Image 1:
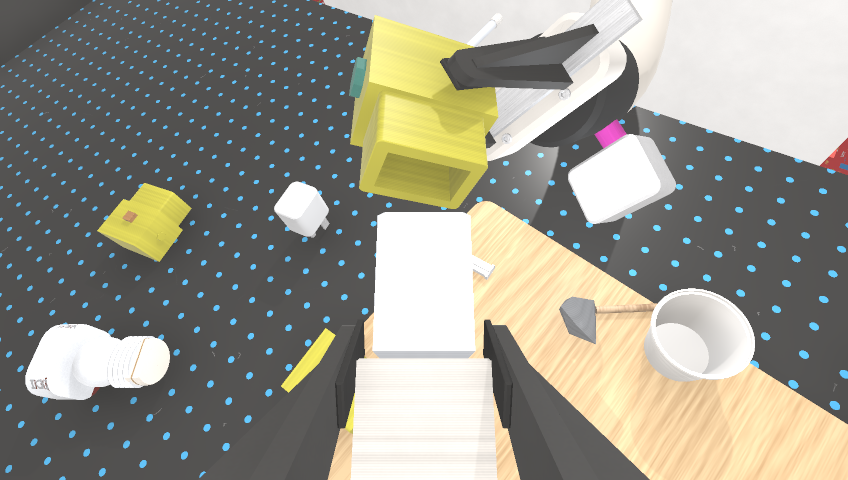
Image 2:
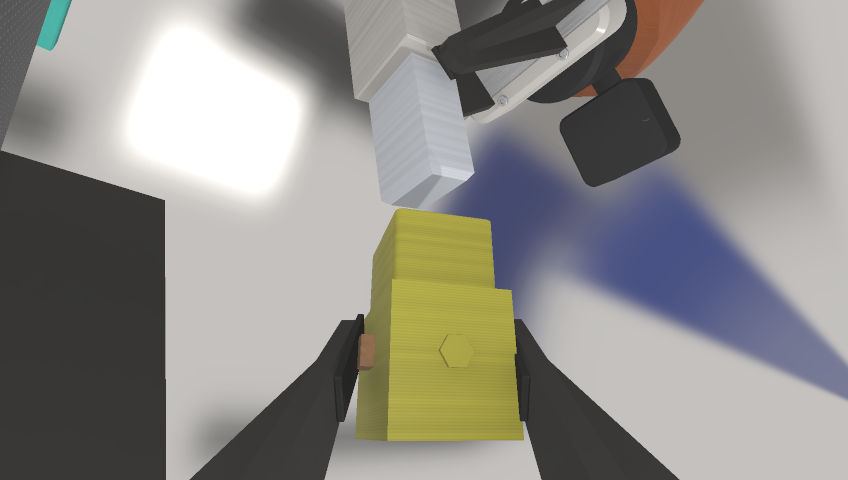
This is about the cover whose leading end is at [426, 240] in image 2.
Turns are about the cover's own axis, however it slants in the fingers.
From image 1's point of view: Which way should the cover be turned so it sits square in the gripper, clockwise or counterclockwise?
clockwise

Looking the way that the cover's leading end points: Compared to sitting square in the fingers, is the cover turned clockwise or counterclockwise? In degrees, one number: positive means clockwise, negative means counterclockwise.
+17

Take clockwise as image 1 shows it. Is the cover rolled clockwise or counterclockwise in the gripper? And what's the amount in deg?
counterclockwise, 17°
